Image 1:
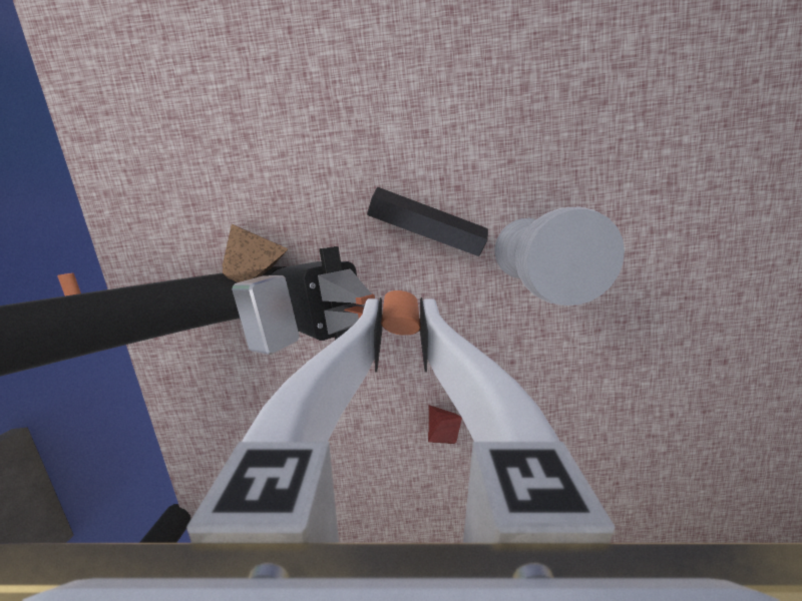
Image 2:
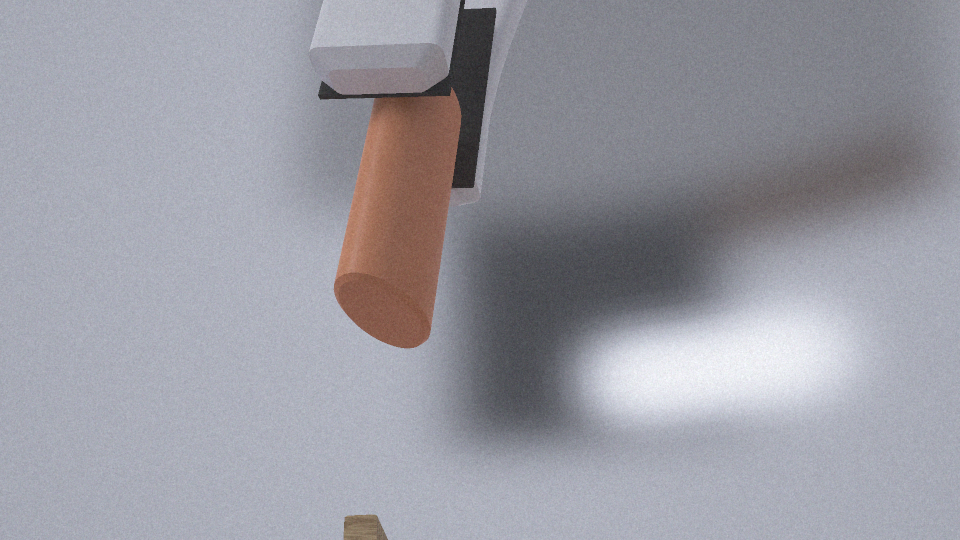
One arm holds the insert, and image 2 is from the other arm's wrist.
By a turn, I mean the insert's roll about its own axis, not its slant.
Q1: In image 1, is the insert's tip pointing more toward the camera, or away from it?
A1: away
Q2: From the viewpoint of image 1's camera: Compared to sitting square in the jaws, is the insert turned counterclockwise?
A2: no
